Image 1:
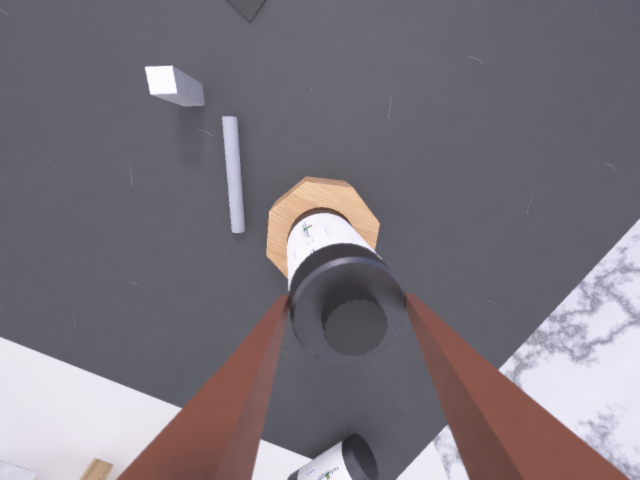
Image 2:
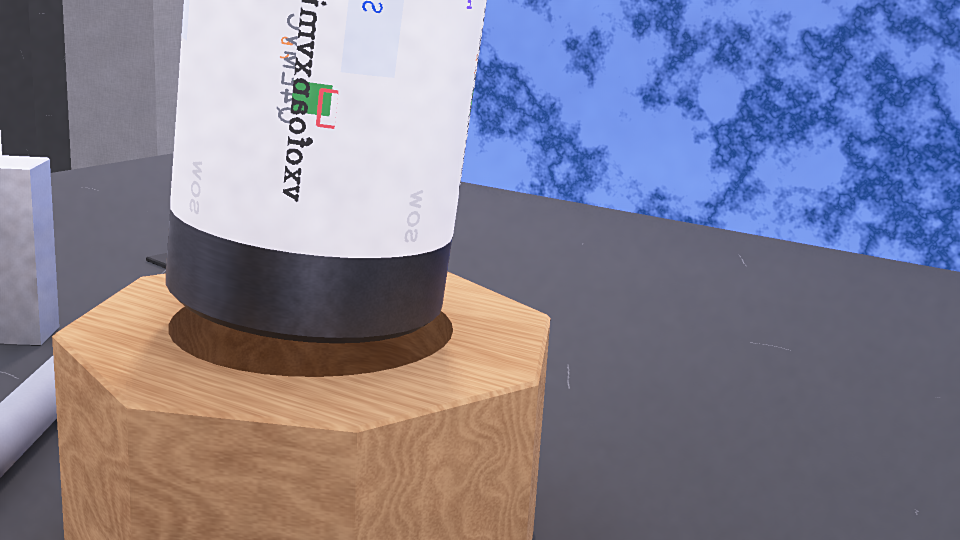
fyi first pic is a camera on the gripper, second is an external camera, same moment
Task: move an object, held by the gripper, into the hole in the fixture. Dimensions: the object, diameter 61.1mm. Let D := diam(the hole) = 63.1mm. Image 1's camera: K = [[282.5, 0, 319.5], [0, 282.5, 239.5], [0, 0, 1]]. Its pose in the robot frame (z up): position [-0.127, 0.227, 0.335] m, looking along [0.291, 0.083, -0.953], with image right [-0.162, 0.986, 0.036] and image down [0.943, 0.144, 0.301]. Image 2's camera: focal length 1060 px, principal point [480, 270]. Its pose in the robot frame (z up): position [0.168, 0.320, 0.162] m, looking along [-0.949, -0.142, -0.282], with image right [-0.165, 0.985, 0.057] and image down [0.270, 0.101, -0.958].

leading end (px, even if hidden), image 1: [320, 241]
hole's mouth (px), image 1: [321, 240]
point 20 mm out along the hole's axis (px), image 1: [322, 246]
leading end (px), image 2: [306, 296]
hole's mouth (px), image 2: [313, 323]
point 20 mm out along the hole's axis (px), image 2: [314, 237]
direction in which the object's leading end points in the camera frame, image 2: [-0.15, 0.95, 0.27]
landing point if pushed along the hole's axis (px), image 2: [305, 322]
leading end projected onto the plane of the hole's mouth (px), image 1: [319, 239]

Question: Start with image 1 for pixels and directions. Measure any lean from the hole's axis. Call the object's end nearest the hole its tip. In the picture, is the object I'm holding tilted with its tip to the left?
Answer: Yes
